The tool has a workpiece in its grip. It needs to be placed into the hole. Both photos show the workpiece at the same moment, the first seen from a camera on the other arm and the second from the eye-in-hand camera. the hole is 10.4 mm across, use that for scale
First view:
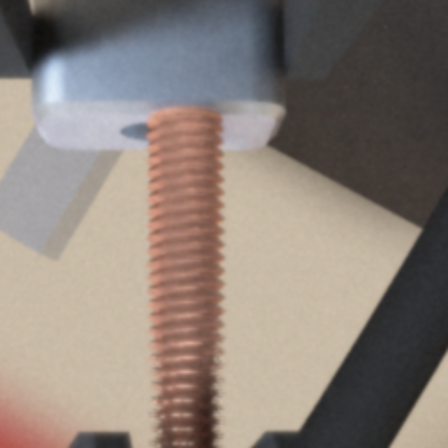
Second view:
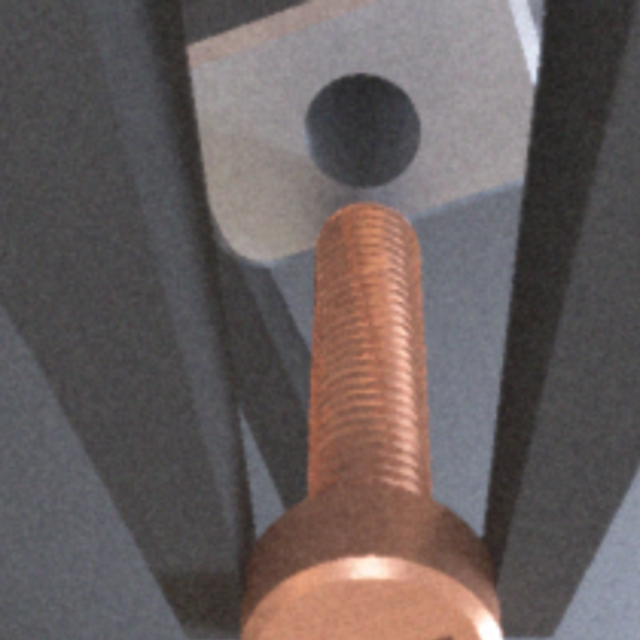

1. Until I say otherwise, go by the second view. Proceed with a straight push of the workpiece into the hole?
Not yet. Shift the workpiece 10.8 mm toward the camera. Then push it straight in.
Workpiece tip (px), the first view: (185, 116)
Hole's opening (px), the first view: (158, 131)
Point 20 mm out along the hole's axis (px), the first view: (158, 276)
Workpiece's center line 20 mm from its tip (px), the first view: (186, 271)
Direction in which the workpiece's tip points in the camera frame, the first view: [0.00, -0.98, 0.20]
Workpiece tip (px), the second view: (367, 250)
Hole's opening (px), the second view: (362, 132)
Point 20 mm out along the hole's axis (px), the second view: (363, 247)
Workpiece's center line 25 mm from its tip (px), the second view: (368, 402)
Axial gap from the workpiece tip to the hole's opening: 0.7 mm
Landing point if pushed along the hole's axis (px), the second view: (367, 246)
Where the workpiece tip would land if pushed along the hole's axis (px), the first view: (185, 110)
